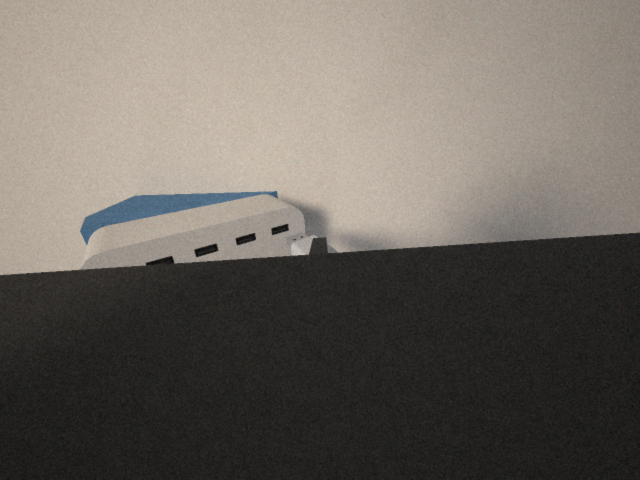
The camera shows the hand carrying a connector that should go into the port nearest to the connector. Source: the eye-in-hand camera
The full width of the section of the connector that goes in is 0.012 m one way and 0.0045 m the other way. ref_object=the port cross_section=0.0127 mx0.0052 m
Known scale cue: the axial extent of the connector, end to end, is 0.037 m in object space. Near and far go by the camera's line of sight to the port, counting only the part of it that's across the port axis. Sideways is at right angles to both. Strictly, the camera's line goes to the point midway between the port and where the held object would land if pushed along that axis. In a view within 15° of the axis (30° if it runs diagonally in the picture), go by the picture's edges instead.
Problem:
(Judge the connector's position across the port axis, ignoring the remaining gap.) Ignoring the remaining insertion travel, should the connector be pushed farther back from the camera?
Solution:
No.
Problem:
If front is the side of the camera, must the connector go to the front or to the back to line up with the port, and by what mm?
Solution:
To the front, 5 mm.
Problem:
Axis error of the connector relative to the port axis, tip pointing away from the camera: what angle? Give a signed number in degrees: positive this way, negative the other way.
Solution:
-3
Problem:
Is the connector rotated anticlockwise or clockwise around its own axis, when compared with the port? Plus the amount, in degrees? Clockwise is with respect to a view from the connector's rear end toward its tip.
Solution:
4° anticlockwise
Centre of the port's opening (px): [280, 229]
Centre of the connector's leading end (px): [294, 237]
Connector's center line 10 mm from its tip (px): [302, 244]
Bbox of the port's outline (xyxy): [271, 223, 288, 235]
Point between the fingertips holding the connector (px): [320, 254]
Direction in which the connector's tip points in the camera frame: [-0.56, -0.41, 0.72]
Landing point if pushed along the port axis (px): [285, 232]
